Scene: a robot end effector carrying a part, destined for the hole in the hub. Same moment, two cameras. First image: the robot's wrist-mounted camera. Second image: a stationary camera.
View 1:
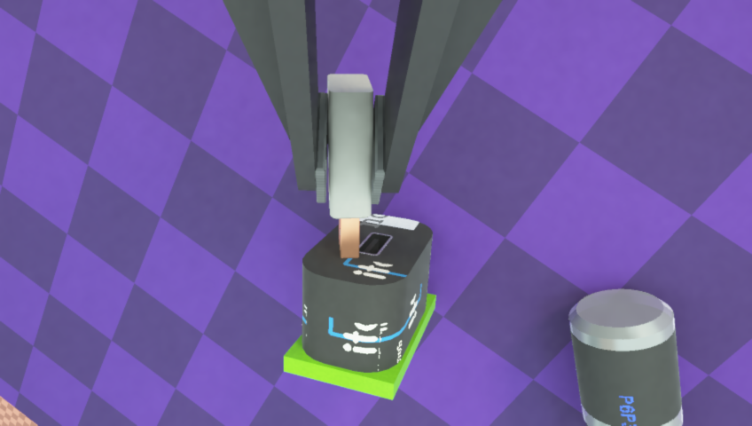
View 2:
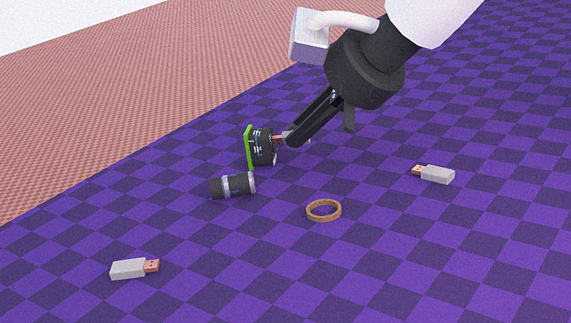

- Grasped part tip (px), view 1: [348, 246]
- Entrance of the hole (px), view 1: [374, 243]
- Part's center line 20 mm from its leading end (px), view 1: [348, 171]
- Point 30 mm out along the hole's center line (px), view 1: [380, 128]
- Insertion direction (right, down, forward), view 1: [-0.05, 0.93, 0.35]
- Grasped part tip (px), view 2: [273, 140]
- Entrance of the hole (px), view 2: [272, 147]
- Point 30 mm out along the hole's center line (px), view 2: [298, 146]
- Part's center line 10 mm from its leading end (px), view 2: [281, 139]
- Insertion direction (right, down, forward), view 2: [-0.98, 0.03, 0.20]
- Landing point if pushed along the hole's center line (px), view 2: [272, 140]
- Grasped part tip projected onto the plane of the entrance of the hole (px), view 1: [348, 249]

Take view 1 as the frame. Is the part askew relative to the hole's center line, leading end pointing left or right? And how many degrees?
1 degree right

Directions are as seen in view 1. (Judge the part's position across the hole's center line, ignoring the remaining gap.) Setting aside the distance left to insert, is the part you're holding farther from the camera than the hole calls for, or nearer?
Nearer

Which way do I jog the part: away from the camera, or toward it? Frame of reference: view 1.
away

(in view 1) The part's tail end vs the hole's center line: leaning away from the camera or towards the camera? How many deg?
5 degrees towards

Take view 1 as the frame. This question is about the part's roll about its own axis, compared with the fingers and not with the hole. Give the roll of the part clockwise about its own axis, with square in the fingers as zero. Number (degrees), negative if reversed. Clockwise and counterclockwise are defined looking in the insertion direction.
-3

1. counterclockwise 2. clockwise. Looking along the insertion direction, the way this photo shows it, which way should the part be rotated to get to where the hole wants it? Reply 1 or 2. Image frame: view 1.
2

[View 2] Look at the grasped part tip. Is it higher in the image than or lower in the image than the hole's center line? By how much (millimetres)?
7.5 mm higher

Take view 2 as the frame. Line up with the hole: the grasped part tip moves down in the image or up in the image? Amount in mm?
7.5 mm down
